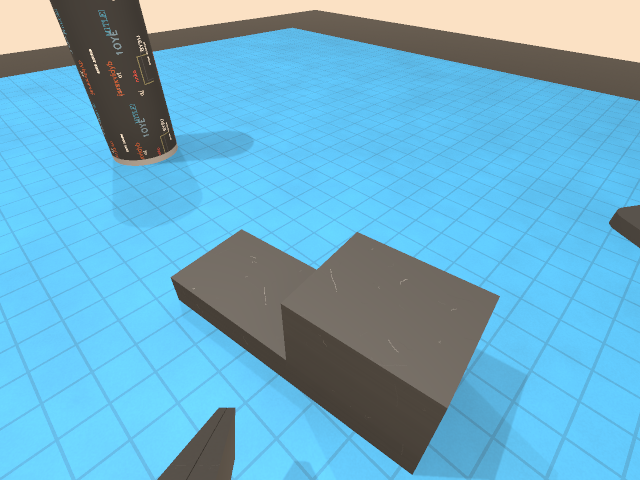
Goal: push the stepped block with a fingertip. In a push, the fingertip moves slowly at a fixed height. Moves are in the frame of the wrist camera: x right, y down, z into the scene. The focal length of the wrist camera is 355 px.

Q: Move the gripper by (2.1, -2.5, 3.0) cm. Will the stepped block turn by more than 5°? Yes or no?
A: Yes

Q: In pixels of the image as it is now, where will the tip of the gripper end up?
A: (304, 321)

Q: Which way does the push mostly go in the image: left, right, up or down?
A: up

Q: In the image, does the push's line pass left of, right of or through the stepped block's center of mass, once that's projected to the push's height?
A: Left of it

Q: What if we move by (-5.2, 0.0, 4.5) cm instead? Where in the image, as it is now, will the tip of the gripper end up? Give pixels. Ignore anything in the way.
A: (131, 372)

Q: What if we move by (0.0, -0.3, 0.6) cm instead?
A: (234, 409)

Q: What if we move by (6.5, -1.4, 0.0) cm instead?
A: (452, 383)

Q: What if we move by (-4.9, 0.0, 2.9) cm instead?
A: (115, 387)

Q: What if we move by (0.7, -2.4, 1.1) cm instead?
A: (260, 335)

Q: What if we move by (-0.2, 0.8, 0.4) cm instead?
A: (226, 449)

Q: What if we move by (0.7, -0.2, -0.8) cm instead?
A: (246, 437)

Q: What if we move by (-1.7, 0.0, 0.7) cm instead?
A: (179, 418)
